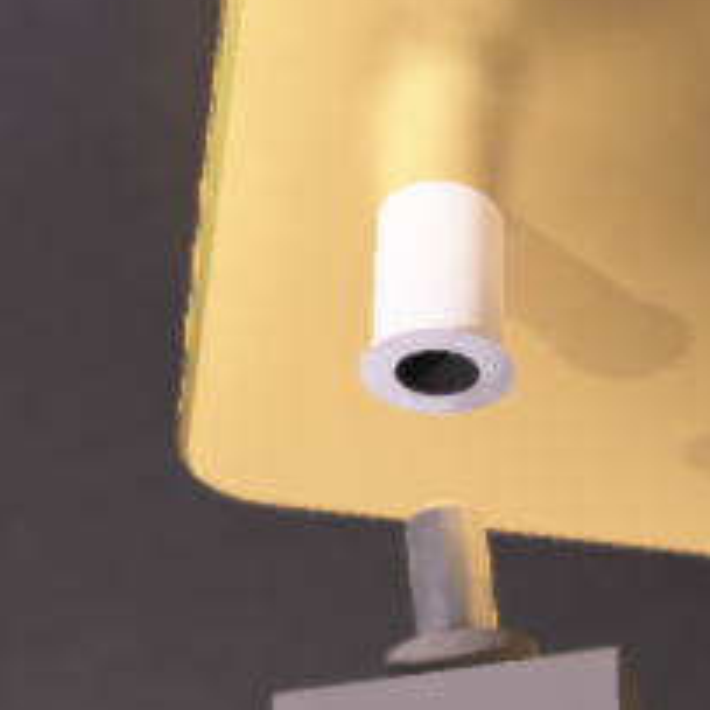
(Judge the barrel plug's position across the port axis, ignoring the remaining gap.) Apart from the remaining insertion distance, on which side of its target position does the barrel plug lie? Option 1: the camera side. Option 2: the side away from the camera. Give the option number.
2
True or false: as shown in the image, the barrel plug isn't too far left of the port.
True
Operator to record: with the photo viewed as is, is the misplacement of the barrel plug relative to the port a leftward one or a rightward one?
Rightward
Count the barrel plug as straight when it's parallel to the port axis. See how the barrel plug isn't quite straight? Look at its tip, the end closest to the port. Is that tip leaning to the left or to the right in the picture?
Left
